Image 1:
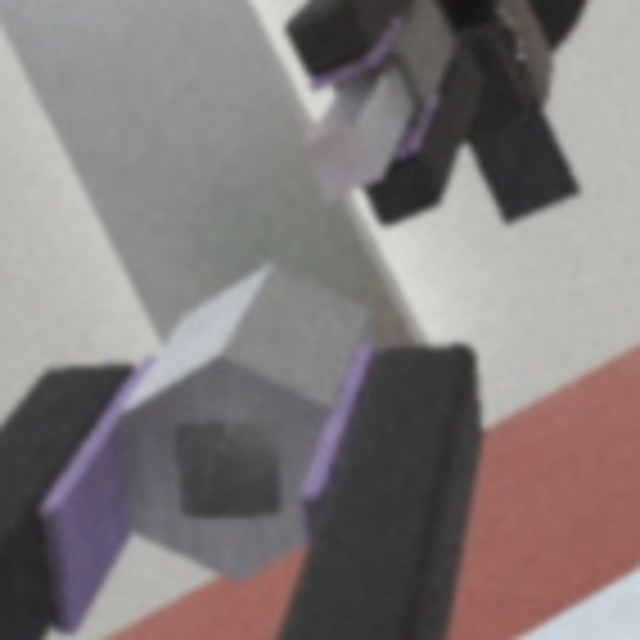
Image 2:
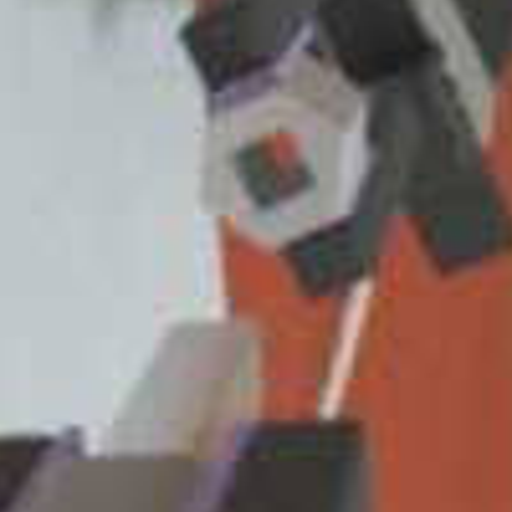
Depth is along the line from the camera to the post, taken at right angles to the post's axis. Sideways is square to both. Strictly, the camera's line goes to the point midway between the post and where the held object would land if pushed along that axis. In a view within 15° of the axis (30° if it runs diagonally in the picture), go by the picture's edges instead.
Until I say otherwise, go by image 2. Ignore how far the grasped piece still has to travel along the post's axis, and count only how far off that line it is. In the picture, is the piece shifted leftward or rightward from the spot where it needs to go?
It's shifted leftward.
